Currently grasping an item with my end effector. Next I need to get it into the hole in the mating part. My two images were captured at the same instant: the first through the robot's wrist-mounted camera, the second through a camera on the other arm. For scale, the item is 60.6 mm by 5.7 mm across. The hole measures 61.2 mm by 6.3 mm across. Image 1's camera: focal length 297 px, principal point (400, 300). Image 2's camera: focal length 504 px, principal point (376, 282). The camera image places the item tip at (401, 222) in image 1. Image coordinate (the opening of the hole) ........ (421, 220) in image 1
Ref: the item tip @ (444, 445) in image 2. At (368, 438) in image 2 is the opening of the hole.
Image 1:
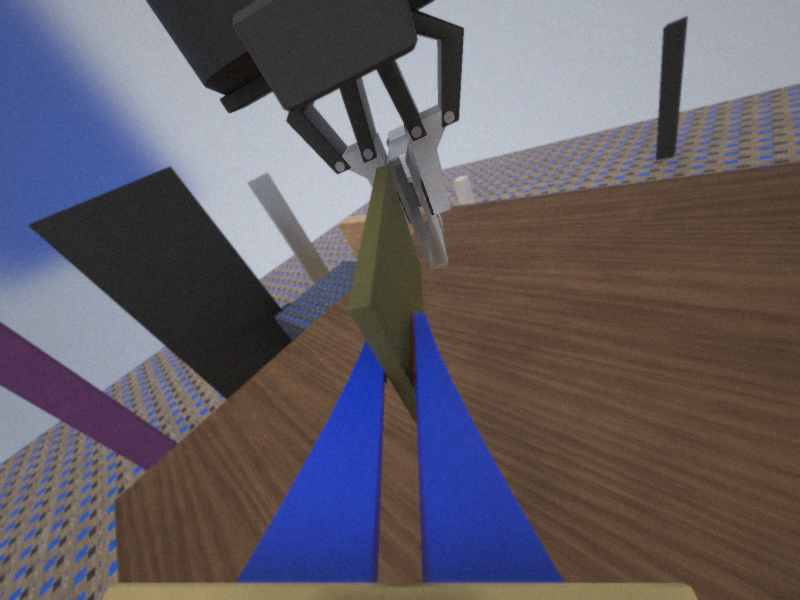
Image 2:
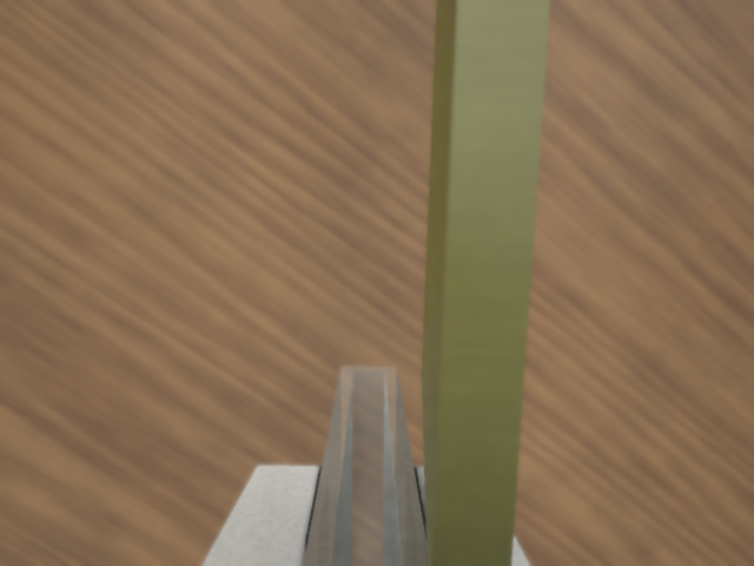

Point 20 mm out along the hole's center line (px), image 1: (423, 239)
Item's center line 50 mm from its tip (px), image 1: (399, 282)
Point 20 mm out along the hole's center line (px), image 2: (369, 296)
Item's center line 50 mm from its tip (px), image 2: (463, 51)
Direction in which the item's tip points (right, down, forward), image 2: [-0.03, 0.99, 0.13]
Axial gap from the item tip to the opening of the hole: 0.5 mm
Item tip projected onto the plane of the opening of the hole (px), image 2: (444, 448)
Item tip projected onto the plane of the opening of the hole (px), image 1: (401, 222)
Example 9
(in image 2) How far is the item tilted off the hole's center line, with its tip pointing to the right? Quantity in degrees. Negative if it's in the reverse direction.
-1
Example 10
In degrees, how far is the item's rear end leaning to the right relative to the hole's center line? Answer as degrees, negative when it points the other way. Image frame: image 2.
1
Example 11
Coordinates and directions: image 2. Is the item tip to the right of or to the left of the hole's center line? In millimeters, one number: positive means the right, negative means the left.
10.4
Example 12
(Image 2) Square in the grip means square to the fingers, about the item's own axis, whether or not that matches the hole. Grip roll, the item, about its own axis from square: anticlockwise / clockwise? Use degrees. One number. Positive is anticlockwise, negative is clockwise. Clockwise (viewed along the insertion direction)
17
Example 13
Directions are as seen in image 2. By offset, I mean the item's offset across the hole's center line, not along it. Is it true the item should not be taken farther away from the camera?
No
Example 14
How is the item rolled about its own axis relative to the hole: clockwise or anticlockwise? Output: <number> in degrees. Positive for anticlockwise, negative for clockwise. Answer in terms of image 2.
-5
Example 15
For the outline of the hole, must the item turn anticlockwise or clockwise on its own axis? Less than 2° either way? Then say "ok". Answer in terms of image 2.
Anticlockwise
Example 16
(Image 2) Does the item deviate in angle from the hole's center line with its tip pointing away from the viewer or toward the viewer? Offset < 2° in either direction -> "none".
none
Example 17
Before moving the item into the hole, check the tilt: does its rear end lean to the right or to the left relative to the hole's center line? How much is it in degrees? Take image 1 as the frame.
Left, 1°
